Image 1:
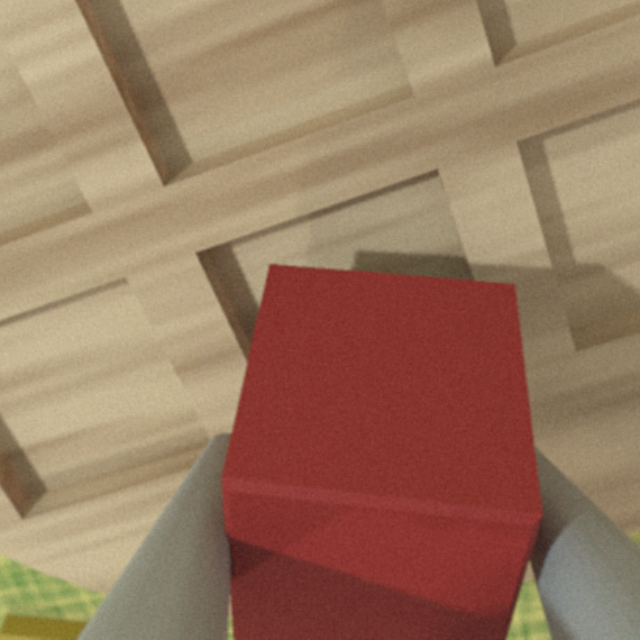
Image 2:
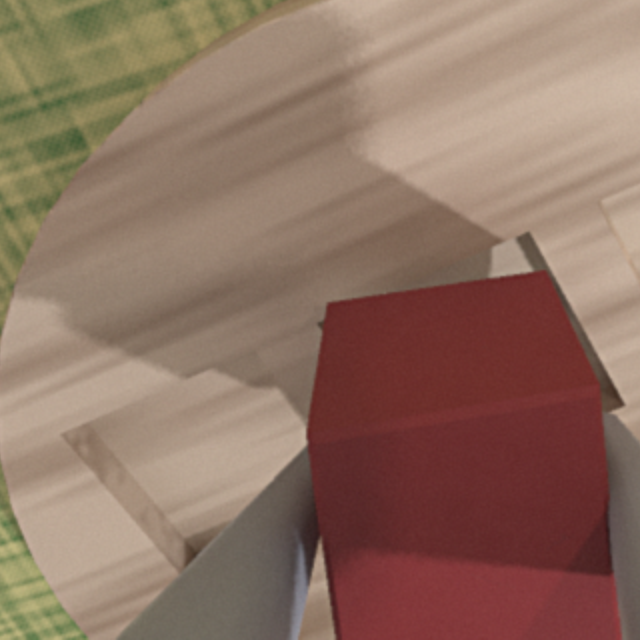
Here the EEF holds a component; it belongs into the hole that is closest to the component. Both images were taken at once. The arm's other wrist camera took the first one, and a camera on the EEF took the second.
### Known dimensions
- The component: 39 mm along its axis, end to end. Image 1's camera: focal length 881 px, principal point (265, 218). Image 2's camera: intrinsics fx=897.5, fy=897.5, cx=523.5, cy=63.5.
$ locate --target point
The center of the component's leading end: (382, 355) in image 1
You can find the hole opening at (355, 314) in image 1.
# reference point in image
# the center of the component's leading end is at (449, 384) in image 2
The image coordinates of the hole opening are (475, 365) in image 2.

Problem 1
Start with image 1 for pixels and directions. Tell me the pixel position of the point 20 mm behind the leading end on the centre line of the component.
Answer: (376, 461)
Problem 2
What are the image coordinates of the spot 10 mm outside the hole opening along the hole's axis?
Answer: (360, 350)
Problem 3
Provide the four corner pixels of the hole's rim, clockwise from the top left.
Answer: (194, 252), (437, 168), (505, 373), (284, 440)
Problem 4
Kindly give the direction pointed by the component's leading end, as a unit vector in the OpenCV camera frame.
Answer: [0.15, -0.59, 0.79]
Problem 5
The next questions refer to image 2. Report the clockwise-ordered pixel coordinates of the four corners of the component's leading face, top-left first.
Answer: (334, 304), (539, 273), (557, 459), (360, 494)
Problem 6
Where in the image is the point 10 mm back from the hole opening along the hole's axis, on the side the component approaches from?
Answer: (473, 407)
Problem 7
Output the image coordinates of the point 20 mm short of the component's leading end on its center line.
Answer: (459, 455)
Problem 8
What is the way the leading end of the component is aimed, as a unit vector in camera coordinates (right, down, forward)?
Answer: [-0.15, -0.14, 0.98]
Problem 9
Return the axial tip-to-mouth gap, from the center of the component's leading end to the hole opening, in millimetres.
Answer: 7.3
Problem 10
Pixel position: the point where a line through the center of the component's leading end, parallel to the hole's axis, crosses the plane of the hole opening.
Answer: (451, 354)
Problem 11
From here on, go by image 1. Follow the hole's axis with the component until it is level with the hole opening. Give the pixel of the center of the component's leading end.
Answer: (377, 329)
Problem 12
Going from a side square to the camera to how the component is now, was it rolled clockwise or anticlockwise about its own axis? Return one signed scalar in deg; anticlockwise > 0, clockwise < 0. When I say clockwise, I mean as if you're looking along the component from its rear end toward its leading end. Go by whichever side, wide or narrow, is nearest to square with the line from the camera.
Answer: -1
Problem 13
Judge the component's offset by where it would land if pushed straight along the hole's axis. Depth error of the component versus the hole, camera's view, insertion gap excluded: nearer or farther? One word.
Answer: farther
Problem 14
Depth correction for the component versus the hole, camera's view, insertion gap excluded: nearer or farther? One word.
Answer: nearer
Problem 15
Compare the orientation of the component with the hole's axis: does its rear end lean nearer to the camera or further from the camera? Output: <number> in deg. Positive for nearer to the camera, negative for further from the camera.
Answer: -10
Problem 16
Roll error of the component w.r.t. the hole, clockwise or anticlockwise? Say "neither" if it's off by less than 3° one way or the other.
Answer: clockwise
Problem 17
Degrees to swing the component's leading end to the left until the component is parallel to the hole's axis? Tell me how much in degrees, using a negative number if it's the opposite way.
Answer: 10
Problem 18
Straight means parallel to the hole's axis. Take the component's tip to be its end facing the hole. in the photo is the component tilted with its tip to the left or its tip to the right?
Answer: right
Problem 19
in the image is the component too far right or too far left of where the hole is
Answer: too far right
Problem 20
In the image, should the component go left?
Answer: Yes
